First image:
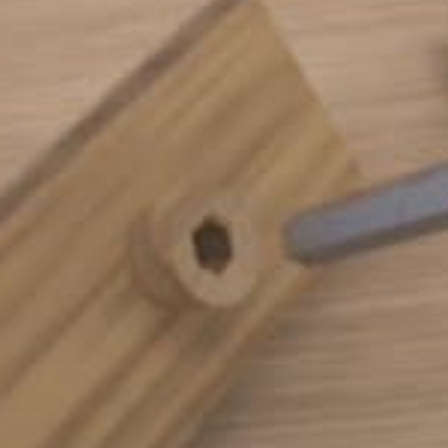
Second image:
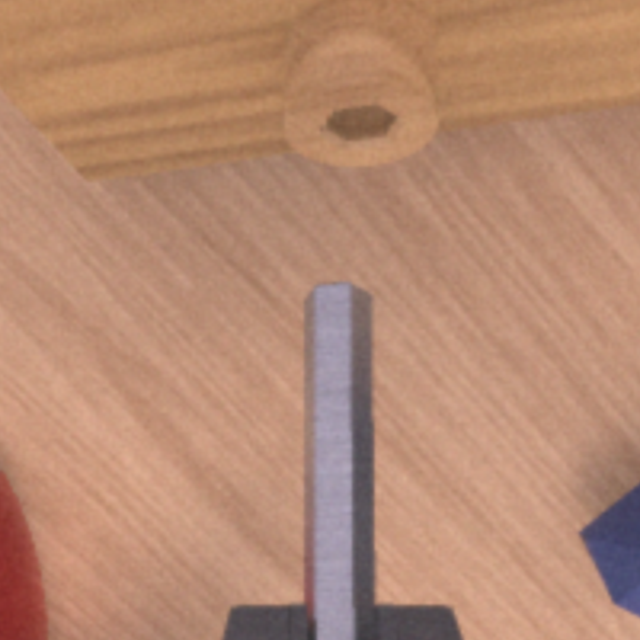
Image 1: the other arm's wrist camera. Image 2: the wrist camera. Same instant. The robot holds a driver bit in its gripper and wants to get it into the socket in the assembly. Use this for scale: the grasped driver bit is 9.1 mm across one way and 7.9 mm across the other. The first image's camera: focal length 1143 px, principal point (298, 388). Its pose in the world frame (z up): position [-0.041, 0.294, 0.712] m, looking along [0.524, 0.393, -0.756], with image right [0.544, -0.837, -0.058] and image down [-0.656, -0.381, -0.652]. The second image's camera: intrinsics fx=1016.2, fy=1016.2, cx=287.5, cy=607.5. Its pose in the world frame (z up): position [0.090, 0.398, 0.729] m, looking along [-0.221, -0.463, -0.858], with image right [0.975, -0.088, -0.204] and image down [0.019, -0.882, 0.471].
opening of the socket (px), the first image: (216, 246)
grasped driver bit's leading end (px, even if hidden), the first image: (297, 240)
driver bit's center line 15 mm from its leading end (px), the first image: (367, 219)
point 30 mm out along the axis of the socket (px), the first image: (347, 219)
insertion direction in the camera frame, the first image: [-0.71, 0.05, 0.71]
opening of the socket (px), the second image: (360, 128)
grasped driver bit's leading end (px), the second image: (337, 293)
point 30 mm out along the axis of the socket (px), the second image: (364, 352)
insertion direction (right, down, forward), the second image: [-0.01, -1.00, 0.07]
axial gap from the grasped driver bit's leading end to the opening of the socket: 21.9 mm
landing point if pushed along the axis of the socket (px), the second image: (335, 132)
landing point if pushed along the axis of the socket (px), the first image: (205, 258)

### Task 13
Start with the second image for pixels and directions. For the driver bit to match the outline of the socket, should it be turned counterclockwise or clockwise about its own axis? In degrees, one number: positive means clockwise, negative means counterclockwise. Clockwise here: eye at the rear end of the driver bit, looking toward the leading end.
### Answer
-1

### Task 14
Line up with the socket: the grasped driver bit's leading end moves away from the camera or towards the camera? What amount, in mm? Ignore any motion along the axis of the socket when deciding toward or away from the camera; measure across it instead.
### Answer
0.6 mm towards

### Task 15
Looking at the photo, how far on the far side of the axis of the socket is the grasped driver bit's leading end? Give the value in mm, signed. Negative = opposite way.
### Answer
0.6

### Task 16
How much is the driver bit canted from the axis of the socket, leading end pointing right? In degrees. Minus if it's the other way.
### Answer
0

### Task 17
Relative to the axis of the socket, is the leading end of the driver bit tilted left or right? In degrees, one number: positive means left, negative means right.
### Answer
0

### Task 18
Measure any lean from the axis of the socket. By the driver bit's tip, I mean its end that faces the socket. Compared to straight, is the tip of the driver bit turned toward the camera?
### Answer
No

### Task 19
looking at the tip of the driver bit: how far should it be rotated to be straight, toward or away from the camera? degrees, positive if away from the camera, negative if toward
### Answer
-4°

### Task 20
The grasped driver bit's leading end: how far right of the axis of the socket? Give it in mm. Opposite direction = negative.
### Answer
-3.4

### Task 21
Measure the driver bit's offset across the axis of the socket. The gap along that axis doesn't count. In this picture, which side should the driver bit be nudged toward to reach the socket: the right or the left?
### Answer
It should be nudged toward the right.
